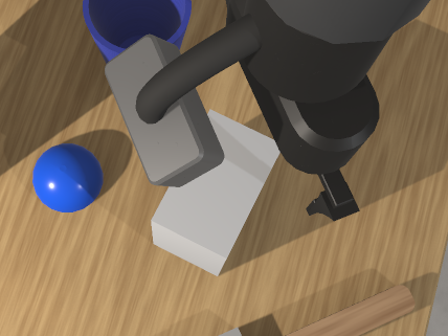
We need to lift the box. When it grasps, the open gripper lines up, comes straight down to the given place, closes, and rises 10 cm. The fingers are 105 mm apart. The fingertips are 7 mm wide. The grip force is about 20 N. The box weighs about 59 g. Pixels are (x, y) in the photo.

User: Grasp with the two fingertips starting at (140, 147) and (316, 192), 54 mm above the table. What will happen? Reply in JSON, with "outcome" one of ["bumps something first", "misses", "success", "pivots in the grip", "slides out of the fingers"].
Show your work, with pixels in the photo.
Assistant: Way in: clear.
The fingers overlap it by 17 mm from their tips.
Width at the pads: 47 mm
Once gripped, the pads press on it about 10° from head-on.
Weight: about 59 g
Center of mass: (214, 197), 14 mm horizontally from the middle of where it's gripped
The pads can hold that.
Answer: {"outcome": "success"}
